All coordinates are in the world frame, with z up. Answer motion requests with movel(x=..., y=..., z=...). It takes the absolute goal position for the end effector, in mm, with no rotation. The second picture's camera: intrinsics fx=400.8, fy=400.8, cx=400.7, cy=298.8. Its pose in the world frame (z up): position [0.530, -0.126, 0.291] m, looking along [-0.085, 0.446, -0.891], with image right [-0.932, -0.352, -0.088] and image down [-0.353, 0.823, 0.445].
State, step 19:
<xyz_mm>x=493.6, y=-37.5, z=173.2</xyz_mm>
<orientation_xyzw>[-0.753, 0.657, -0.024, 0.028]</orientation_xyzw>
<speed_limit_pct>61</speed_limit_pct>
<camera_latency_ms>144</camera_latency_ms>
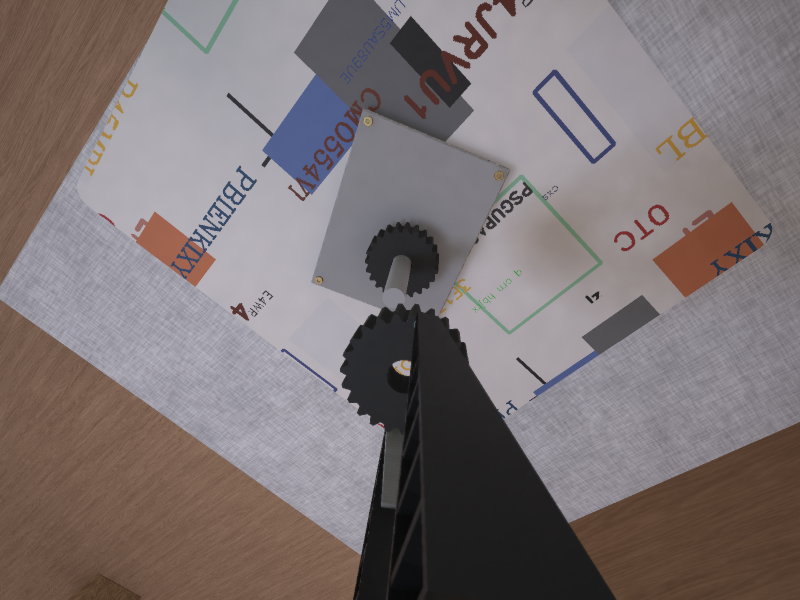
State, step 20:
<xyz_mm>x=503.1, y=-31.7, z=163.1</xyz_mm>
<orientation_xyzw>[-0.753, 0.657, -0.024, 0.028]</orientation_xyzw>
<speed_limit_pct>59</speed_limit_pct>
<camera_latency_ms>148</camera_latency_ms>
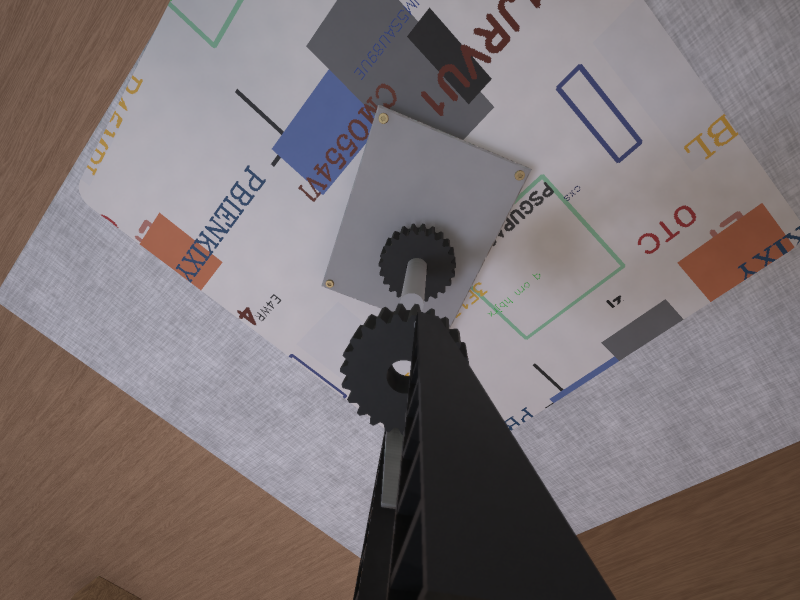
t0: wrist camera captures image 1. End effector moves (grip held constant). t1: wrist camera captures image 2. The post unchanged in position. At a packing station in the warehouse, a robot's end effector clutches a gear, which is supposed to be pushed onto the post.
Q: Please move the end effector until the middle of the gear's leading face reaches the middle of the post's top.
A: movel(x=504.8, y=-31.6, z=111.8)

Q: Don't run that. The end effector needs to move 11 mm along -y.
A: movel(x=503.1, y=-42.7, z=163.1)
